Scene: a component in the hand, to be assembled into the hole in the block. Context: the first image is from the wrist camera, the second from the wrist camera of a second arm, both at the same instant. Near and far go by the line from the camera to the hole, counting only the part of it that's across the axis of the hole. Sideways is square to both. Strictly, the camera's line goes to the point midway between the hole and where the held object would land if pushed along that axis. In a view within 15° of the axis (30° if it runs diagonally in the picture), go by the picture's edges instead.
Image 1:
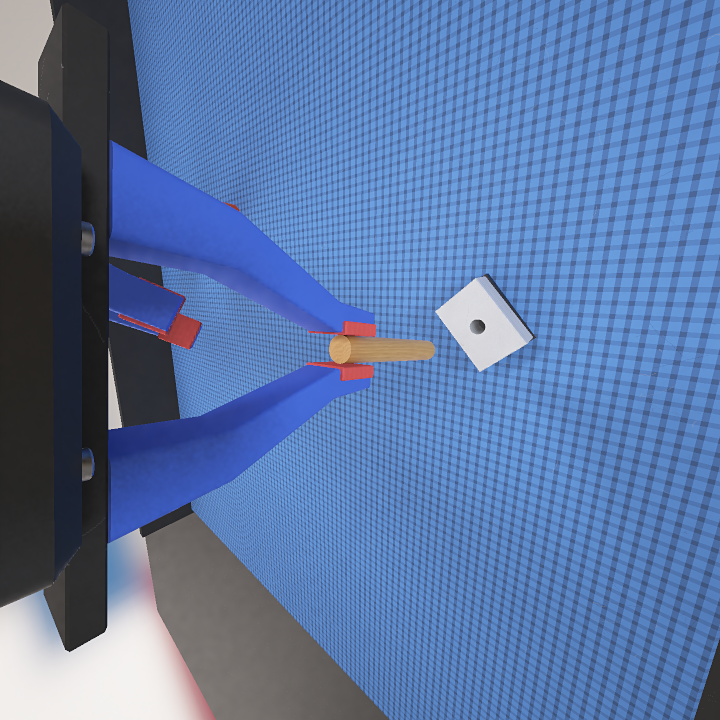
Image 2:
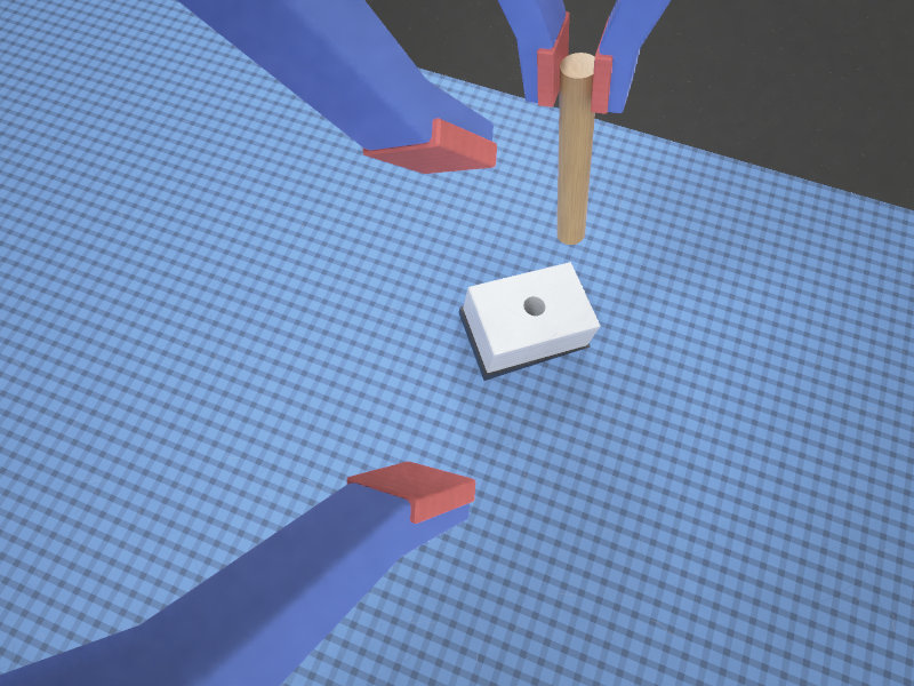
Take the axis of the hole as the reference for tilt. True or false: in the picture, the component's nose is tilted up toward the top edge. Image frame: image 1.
False

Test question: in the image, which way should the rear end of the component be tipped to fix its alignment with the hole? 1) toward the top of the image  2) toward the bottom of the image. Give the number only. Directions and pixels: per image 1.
2

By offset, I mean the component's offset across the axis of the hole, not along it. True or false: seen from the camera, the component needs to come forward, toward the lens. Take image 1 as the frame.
True

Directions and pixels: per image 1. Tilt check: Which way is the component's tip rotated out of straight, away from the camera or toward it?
The tip is rotated 7° away from the camera.

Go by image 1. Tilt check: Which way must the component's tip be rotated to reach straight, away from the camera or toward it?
The tip must be rotated 7° toward the camera.
